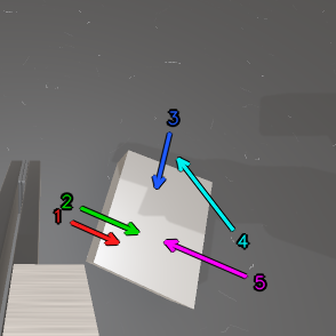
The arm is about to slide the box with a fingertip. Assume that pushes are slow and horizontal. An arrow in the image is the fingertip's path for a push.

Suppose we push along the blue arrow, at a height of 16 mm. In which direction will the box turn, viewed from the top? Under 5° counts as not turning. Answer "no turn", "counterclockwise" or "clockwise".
no turn

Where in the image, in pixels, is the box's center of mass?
[148, 222]

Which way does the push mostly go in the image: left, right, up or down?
down

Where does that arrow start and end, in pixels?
From [169, 133] to [156, 186]
